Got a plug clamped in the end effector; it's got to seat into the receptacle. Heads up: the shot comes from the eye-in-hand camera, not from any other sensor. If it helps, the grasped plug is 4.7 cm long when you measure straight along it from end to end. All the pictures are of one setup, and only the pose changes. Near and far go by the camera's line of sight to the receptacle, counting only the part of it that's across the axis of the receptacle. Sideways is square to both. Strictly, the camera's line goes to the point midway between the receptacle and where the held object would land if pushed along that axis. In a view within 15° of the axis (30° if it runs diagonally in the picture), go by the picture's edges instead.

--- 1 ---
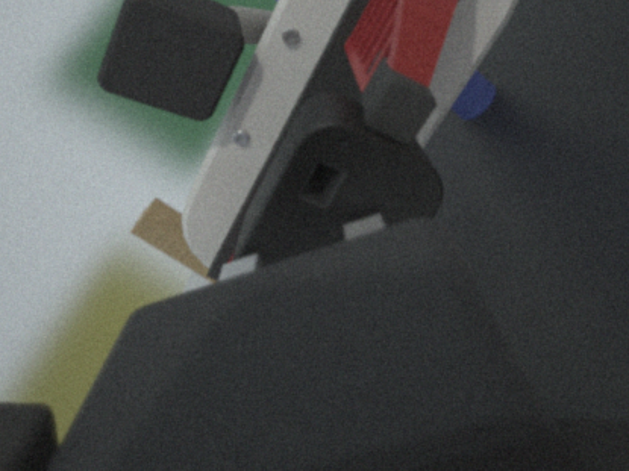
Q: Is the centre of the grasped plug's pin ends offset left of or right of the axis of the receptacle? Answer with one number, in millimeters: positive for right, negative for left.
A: 2.0
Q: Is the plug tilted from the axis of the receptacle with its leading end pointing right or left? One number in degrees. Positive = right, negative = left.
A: 0
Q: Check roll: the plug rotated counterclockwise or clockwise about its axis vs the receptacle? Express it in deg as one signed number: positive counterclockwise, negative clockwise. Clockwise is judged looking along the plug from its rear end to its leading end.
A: -43
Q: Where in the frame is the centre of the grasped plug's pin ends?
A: [304, 247]
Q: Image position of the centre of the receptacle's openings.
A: [293, 236]

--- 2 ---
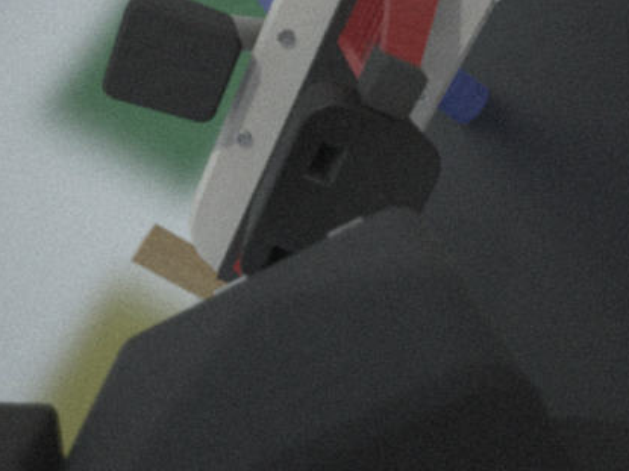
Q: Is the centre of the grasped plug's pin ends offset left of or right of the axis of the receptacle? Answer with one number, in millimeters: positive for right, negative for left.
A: -1.4
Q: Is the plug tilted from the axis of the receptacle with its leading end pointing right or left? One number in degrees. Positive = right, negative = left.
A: -1
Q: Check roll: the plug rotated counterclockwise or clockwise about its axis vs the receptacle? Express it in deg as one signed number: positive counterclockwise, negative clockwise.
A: -39
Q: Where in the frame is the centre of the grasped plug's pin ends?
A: [292, 262]
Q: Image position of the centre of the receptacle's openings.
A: [300, 215]

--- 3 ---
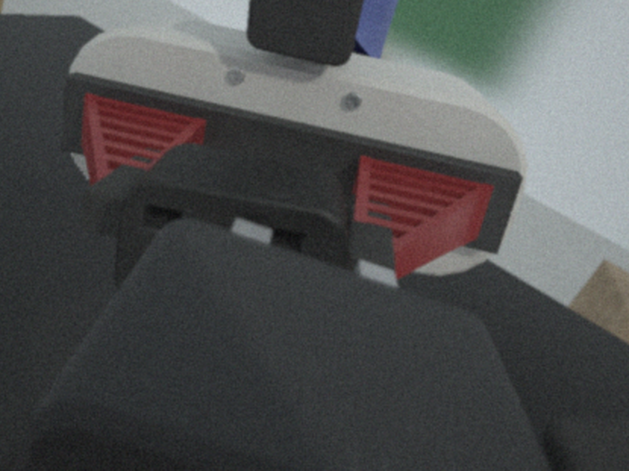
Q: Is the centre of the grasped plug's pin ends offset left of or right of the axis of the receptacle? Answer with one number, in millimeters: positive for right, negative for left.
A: 15.9
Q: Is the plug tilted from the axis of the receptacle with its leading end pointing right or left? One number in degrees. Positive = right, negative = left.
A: 1
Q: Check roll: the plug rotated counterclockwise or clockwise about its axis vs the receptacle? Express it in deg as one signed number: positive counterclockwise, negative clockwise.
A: -9
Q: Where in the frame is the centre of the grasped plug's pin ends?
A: [312, 253]
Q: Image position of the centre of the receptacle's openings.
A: [223, 231]

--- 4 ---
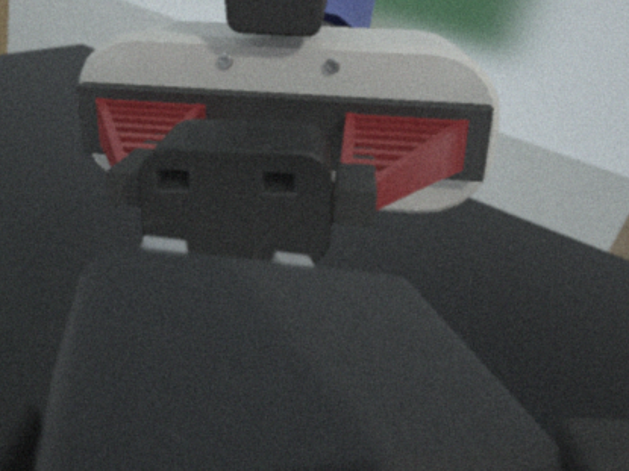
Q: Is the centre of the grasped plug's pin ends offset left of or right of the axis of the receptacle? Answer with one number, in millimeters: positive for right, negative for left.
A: 4.9
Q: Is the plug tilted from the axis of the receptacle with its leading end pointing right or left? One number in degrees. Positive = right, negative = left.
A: -19
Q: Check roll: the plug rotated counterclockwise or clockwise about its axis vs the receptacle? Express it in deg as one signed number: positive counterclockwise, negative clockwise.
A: -18
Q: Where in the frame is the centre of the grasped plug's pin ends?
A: [227, 255]
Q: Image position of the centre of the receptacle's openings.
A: [225, 182]

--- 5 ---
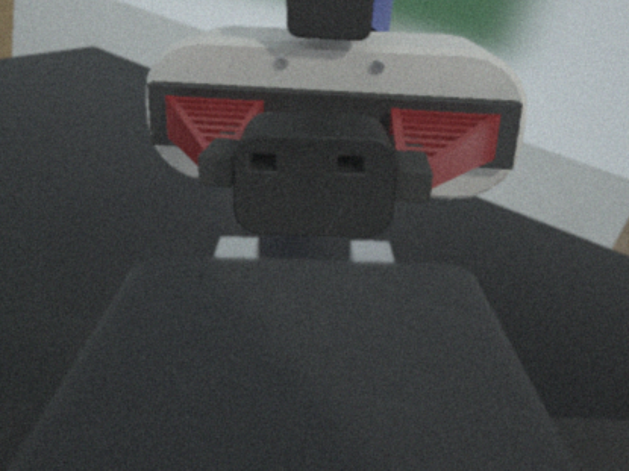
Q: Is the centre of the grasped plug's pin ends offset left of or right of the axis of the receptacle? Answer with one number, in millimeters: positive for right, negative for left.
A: 0.0
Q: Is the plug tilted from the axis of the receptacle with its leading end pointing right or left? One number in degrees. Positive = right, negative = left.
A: 0
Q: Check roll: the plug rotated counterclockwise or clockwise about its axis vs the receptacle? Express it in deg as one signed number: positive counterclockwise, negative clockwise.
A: 0
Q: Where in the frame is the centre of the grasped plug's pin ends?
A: [304, 247]
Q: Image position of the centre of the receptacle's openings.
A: [306, 164]

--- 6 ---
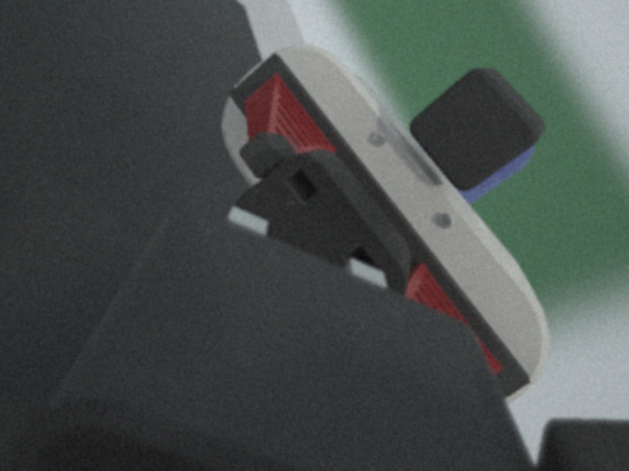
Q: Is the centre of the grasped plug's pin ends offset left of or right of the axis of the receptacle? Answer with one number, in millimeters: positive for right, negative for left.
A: 0.9
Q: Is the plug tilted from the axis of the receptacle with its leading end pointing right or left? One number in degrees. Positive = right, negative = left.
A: -13
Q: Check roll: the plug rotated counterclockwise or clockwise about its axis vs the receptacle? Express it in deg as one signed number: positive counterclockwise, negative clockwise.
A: 22
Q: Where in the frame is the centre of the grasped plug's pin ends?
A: [304, 247]
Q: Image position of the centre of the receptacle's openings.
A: [331, 224]

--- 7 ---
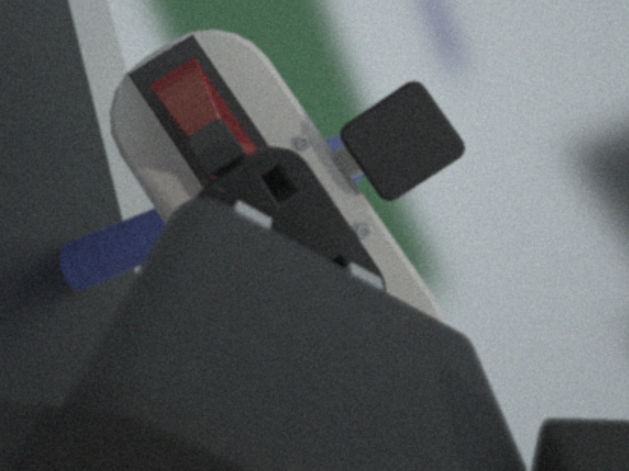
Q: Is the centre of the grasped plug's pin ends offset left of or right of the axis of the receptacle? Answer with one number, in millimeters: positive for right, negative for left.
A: -2.8
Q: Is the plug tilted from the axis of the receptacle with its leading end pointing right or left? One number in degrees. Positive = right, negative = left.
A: 9
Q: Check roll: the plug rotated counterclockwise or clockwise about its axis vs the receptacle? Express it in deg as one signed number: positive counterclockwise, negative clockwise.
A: 26
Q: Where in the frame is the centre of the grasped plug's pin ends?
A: [305, 247]
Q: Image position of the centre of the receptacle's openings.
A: [309, 230]

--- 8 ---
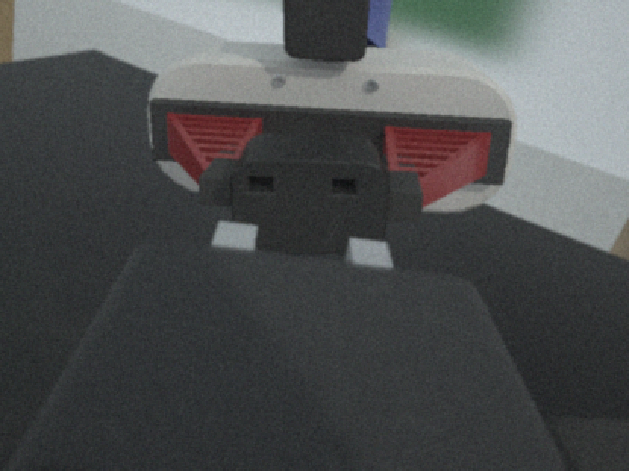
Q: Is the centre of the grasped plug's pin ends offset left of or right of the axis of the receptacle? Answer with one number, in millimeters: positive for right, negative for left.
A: 0.4
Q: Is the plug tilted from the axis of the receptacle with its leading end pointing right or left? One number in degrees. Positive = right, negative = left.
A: -1
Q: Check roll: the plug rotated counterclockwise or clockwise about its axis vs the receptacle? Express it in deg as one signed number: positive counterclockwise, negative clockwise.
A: -7
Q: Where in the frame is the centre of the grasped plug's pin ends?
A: [301, 240]
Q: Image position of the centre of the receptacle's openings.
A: [302, 186]
